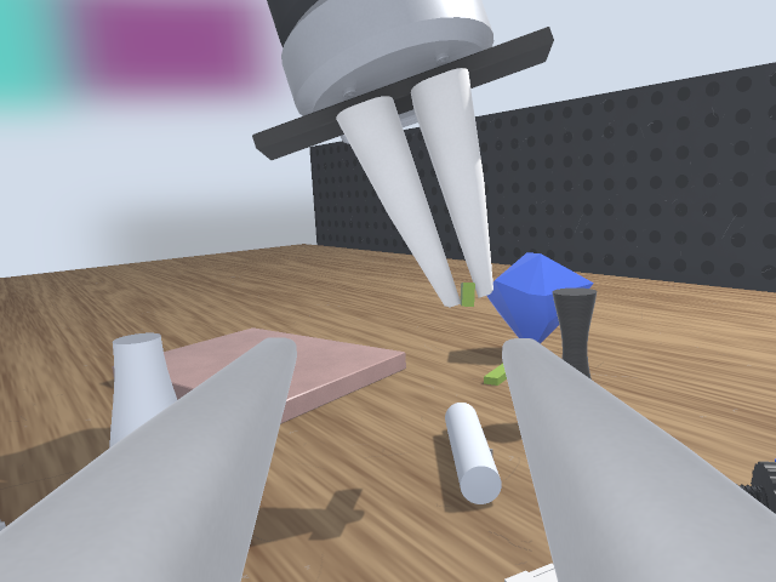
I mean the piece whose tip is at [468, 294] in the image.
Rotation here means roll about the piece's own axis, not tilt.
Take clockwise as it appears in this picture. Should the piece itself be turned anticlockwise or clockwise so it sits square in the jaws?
anticlockwise
